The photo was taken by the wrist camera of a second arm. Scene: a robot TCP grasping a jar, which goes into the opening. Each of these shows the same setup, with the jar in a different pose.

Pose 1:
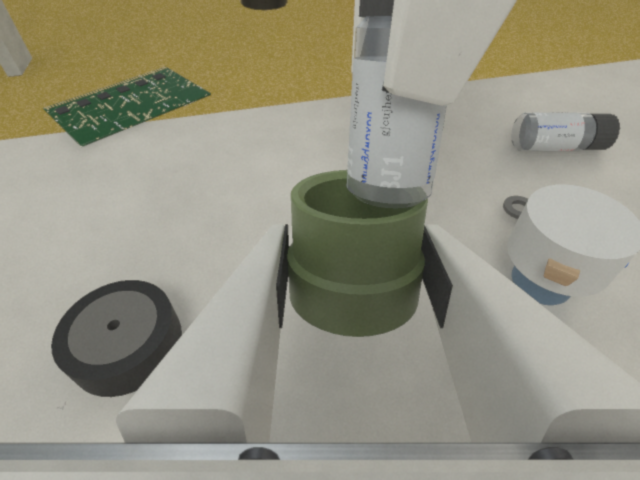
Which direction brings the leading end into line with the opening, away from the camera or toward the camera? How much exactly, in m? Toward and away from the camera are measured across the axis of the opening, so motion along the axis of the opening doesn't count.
Away, 0.002 m

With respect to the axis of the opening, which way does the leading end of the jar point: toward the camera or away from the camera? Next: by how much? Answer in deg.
Toward, 1°
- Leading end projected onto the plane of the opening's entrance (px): (387, 196)
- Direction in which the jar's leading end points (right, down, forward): [-0.02, 0.88, 0.47]

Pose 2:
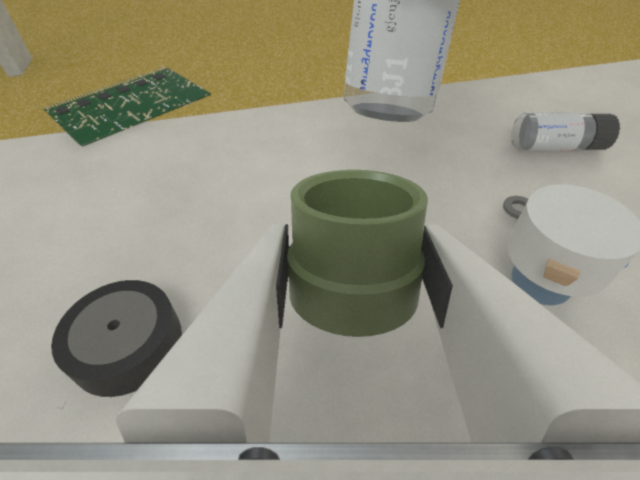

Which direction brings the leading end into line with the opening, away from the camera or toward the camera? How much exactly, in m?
Toward, 0.002 m

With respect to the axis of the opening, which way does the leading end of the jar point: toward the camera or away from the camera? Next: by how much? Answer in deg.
Away, 2°
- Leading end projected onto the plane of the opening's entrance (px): (380, 190)
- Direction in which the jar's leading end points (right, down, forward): [-0.08, 0.85, 0.53]

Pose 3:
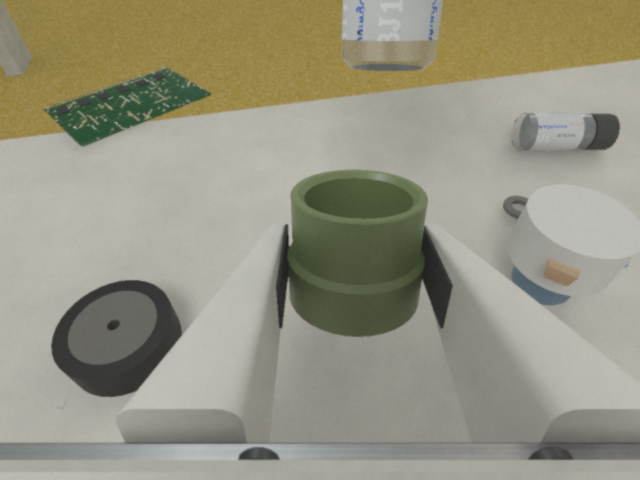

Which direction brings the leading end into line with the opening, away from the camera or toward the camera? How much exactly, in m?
Toward, 0.005 m

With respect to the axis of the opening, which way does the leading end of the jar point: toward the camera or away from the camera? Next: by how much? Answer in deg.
Toward, 1°
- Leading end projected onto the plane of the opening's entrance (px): (377, 185)
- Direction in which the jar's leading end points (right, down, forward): [0.00, 0.87, 0.48]

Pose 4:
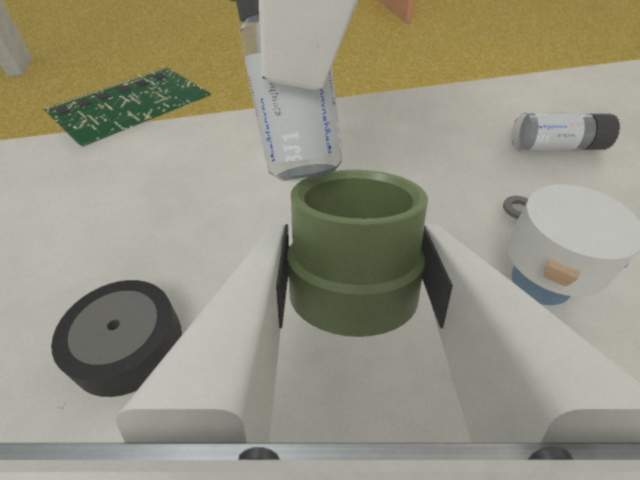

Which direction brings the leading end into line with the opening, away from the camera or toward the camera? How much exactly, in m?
Toward, 0.010 m

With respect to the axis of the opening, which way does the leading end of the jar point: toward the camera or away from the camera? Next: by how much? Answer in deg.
Toward, 5°
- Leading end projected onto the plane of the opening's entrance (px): (306, 177)
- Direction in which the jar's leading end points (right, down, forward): [0.14, 0.90, 0.40]

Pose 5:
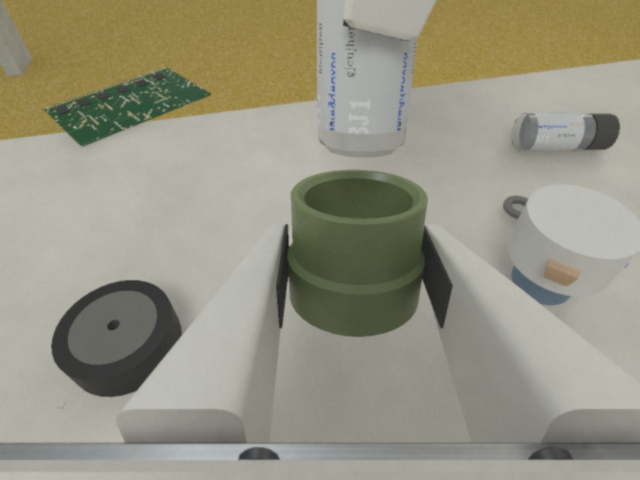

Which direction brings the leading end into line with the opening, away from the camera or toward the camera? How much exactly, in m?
0.000 m

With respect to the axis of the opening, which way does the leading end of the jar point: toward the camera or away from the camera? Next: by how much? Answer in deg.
0°
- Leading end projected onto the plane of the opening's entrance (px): (358, 191)
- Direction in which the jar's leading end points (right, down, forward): [0.00, 0.87, 0.49]

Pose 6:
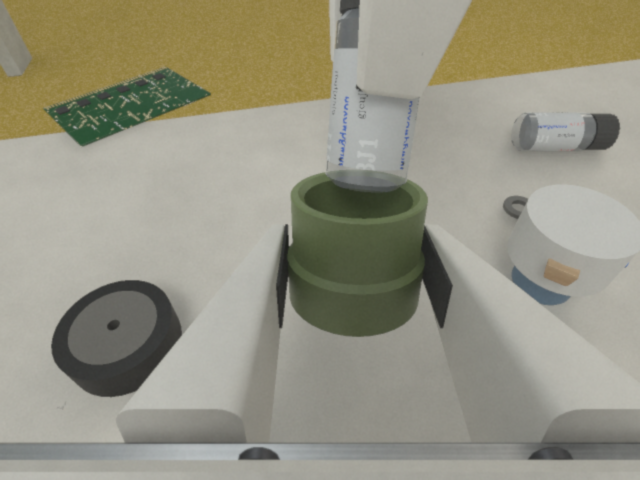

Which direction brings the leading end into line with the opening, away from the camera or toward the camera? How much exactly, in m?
Toward, 0.003 m

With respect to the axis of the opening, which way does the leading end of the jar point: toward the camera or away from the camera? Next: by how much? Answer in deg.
Toward, 8°
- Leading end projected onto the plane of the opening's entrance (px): (364, 188)
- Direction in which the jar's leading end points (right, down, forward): [-0.07, 0.92, 0.38]

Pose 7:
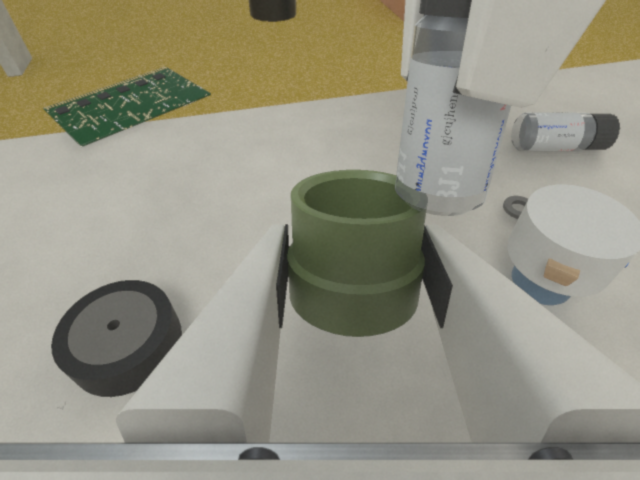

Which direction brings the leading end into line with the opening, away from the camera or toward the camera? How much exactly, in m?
Away, 0.003 m

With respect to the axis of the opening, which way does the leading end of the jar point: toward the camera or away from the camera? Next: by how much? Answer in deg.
Away, 4°
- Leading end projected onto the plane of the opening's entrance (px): (437, 202)
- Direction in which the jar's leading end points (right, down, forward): [0.00, 0.83, 0.56]
